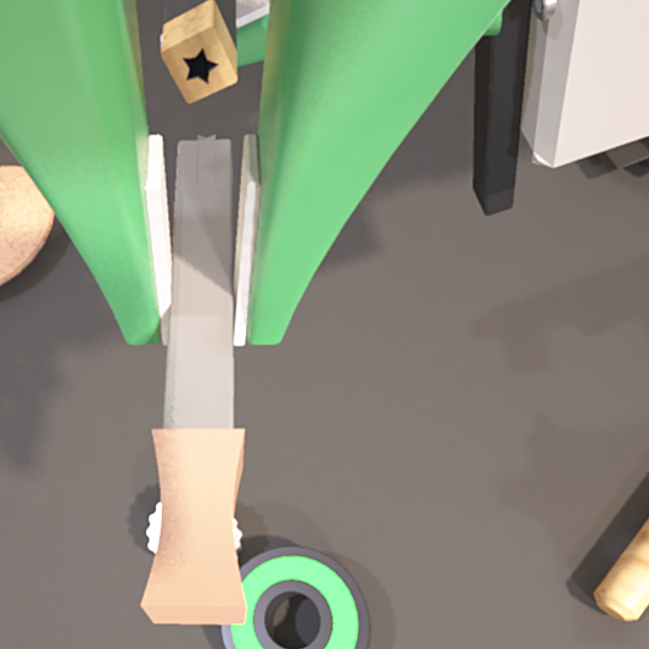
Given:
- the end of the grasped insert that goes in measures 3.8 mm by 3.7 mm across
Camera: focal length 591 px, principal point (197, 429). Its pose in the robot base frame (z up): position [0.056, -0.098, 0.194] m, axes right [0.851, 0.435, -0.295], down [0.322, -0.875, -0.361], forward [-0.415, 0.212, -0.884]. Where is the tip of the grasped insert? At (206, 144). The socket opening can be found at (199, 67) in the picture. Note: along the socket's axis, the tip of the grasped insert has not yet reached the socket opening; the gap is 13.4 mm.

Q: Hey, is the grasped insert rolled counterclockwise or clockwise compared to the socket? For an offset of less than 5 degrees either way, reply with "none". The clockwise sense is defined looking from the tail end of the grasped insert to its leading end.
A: clockwise

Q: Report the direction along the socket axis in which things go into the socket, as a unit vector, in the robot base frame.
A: [-0.45, 0.89, -0.08]

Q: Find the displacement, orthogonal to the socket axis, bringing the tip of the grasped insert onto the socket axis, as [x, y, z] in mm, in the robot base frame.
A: [-0.6, -0.1, 2.4]

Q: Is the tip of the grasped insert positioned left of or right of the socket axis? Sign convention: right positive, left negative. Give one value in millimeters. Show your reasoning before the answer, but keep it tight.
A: Leading end at (206, 144), socket at (199, 67)
Gap along the axis ≈ 13.4 mm
Pushed straight in, it lands at (208, 82)
Its miss has a component of 8.9 px right
Scale that way ≈ 6.96 px/mm
Offset = 8.9 / 6.96 = 1.3 mm
Answer: 1.3

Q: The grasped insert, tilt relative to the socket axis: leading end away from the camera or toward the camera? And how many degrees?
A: 0 degrees

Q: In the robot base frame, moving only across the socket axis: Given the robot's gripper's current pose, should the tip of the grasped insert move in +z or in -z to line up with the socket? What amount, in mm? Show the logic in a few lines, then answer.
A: Move right ≈ -1.3 mm, along [0.86, 0.41, -0.31]
Move away from the camera ≈ -2.1 mm, along [-0.24, -0.21, -0.95]
z: -1.3 × -0.31 + -2.1 × -0.95 = 2.4 mm
Answer: +z, 2.4 mm

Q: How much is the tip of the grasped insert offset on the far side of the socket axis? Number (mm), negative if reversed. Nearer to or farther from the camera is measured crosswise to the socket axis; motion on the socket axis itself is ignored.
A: 2.1

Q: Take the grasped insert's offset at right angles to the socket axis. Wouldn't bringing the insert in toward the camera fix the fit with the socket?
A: Yes
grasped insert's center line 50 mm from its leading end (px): (199, 493)
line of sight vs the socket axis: 32 degrees
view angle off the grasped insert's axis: 38 degrees
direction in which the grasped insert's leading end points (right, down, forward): [0.02, -0.90, 0.44]
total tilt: 0 degrees
